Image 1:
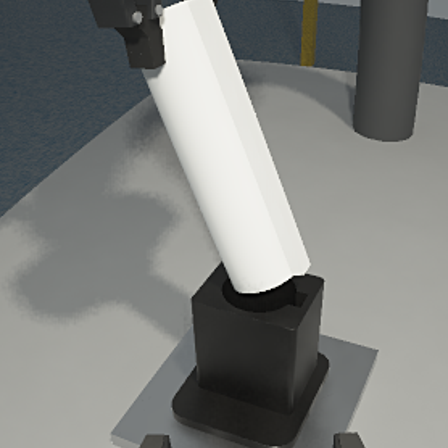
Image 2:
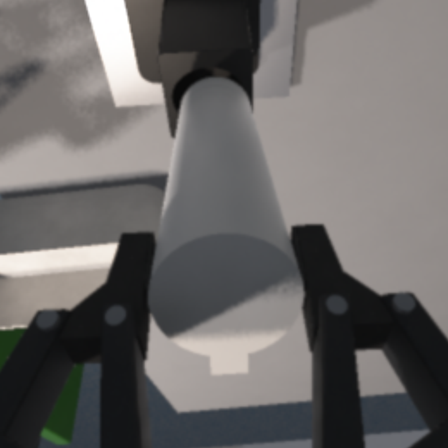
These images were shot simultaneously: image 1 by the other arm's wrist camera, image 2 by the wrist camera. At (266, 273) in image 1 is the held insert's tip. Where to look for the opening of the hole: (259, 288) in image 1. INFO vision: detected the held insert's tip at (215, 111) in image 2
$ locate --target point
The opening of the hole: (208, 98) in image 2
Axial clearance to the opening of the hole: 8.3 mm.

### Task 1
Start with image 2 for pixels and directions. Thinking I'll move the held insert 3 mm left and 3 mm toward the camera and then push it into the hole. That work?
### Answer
Not yet. Swing the held insert's tail end 23° away from the camera, pivoting on its tip. Then make that move, and guide it straight in.
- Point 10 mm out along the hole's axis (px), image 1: (259, 273)
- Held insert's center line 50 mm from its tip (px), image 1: (232, 188)
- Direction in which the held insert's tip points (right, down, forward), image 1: [0.32, 0.81, 0.49]
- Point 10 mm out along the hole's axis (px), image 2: (209, 110)
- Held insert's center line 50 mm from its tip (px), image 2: (217, 148)
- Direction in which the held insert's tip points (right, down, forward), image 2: [-0.03, -0.40, 0.92]
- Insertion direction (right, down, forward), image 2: [-0.04, -0.72, 0.69]
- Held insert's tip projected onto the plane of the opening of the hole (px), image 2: (215, 101)
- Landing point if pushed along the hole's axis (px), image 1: (266, 286)
